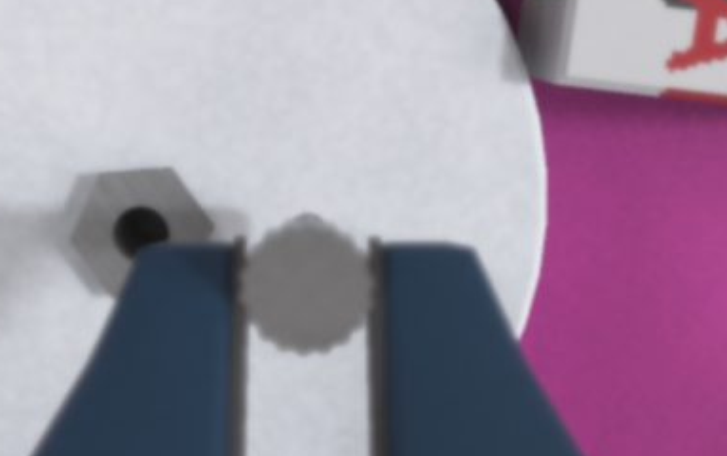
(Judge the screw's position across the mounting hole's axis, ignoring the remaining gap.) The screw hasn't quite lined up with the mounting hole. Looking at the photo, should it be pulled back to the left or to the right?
It should be pulled back to the left.
